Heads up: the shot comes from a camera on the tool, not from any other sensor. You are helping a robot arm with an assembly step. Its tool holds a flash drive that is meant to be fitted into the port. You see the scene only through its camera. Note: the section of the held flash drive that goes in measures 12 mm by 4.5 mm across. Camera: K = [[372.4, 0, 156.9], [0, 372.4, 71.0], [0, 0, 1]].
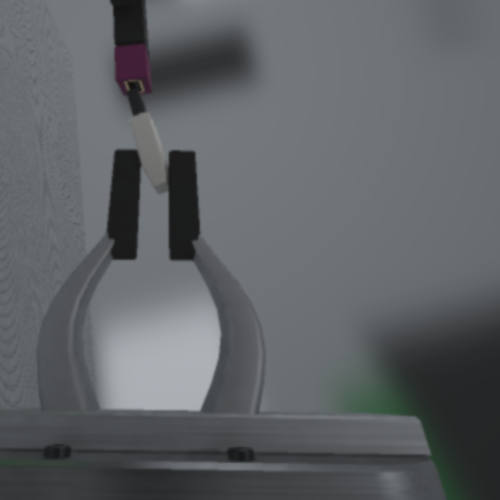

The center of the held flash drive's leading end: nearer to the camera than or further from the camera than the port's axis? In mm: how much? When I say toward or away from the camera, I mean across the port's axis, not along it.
0.0 mm
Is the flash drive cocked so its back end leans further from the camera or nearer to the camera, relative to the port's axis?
Nearer
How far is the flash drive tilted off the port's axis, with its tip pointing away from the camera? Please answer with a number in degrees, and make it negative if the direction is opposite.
13
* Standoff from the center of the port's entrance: 4.0 mm
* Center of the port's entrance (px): [134, 86]
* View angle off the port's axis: 70°
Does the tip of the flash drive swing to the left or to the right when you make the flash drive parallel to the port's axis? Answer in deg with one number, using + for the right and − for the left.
11
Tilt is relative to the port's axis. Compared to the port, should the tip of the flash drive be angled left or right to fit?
Right.
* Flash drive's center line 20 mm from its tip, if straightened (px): [138, 149]
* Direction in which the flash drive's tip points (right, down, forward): [-0.28, -0.79, 0.55]
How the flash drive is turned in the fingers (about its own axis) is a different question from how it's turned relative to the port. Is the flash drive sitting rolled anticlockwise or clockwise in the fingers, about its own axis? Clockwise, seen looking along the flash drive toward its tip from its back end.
Anticlockwise
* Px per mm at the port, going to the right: 2.6
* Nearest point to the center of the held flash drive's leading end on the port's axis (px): [135, 96]
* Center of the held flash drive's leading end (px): [135, 96]
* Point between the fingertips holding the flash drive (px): [154, 155]
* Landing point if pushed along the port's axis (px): [134, 86]
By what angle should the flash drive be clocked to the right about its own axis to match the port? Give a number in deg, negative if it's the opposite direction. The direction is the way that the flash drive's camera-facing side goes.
4
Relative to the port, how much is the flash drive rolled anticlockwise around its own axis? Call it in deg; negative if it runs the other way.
4
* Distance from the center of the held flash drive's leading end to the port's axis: 0.0 mm
